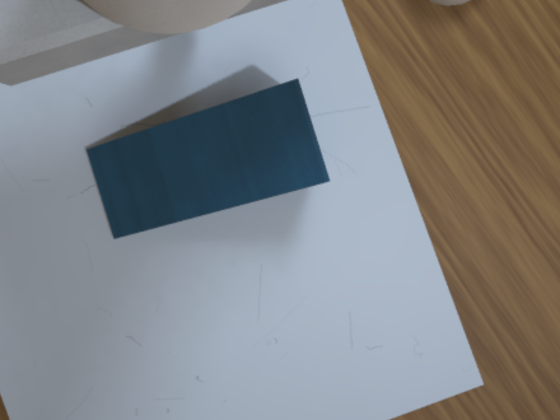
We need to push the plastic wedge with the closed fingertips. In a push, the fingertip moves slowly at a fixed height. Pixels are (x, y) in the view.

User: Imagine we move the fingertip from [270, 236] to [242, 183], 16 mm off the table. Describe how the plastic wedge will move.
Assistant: It slides along with almost no turn.
